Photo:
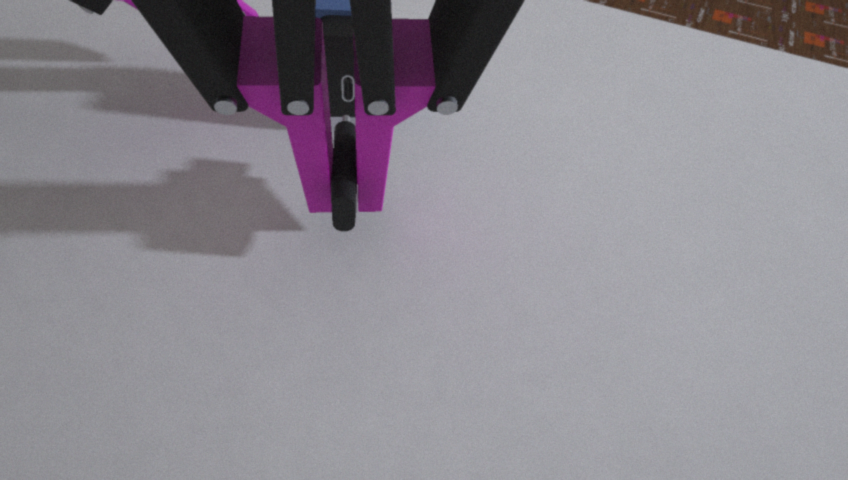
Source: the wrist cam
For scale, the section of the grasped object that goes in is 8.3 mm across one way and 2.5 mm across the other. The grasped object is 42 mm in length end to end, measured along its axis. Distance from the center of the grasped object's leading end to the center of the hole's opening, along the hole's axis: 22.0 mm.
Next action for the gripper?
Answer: It's lined up and straight, so push it straight in.
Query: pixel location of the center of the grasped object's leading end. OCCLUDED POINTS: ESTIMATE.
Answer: [346, 125]
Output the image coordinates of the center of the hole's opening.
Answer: [348, 88]
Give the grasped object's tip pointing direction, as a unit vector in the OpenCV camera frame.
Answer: [-0.07, -0.69, 0.72]
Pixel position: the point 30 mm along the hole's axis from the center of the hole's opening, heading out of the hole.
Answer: [345, 140]
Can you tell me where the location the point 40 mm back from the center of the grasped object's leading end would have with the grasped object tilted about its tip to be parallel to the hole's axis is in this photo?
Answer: [342, 211]
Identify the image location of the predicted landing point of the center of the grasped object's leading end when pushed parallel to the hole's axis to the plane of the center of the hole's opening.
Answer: [348, 89]
